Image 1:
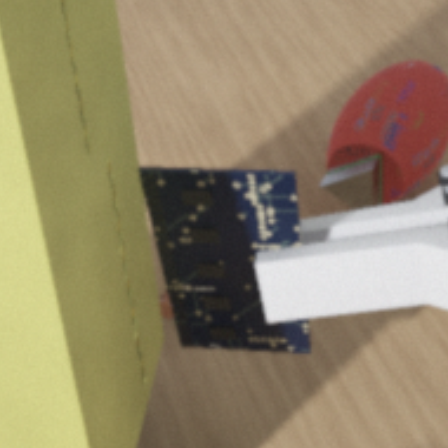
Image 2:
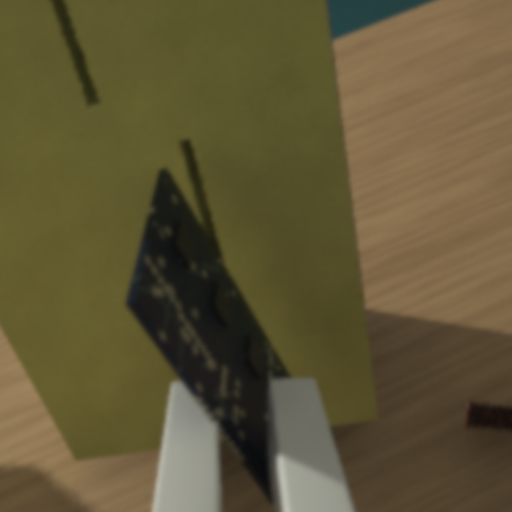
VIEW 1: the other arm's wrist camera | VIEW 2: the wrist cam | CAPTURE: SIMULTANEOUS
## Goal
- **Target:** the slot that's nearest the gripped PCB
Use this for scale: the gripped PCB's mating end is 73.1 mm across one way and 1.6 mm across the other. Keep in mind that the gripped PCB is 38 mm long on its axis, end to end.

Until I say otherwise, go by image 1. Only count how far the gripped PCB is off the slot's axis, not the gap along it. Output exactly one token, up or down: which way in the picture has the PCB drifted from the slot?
up

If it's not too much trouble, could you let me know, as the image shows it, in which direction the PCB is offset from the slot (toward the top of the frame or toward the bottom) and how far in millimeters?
Toward the top of the frame, 4 mm

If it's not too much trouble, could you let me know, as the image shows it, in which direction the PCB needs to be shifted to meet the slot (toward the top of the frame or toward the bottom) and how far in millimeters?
Toward the bottom of the frame, 4 mm

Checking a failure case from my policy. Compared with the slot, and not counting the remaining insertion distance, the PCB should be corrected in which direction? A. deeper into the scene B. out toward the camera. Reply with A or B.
B

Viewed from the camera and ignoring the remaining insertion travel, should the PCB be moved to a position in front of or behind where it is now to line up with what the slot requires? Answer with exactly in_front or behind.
in_front

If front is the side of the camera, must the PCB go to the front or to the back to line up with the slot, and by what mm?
To the front, 3 mm.

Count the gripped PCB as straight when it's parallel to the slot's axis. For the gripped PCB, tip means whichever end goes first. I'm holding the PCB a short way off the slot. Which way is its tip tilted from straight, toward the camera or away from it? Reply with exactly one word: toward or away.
away

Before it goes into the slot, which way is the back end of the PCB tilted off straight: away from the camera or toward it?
The back end is tilted 2° toward the camera.

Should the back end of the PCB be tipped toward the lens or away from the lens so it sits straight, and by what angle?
Away from the lens, 2°

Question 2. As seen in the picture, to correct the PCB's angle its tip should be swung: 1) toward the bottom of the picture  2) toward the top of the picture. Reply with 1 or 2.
1
